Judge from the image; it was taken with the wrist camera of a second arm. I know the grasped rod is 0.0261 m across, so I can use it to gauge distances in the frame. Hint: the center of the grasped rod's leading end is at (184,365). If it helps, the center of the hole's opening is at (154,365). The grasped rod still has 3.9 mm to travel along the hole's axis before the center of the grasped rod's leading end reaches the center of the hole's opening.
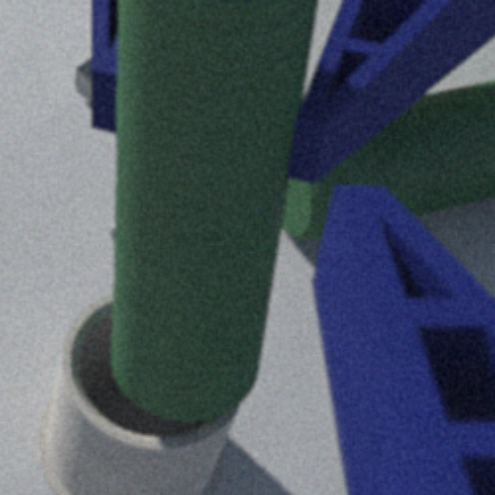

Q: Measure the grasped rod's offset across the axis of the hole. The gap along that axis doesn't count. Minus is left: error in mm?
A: 5.2 mm
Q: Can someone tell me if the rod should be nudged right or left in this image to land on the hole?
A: It should be nudged left.
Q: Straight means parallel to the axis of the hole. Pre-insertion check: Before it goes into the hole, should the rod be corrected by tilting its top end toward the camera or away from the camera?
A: Its top end should be tilted 4.7° toward the camera.
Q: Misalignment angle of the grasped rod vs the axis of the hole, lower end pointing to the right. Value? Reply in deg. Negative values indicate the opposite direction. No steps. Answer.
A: 7.8
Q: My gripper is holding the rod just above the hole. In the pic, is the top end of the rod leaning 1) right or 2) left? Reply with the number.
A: 2
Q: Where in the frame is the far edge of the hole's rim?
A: (174,304)
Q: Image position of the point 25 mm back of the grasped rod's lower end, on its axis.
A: (192,275)
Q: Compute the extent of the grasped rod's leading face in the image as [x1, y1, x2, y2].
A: [120, 315, 249, 419]
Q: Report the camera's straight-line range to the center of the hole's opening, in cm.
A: 25.0 cm
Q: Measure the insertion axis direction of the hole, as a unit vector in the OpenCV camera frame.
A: [-0.05, 0.53, 0.85]
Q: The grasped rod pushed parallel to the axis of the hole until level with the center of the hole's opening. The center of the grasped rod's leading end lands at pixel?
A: (181,376)
